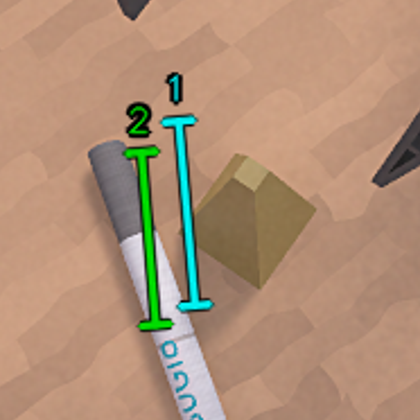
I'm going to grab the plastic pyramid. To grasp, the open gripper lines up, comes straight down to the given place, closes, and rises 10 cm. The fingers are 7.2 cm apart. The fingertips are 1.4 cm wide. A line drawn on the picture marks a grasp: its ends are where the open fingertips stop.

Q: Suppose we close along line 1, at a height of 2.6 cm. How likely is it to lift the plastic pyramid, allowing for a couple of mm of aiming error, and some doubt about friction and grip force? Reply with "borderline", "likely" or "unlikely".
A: unlikely
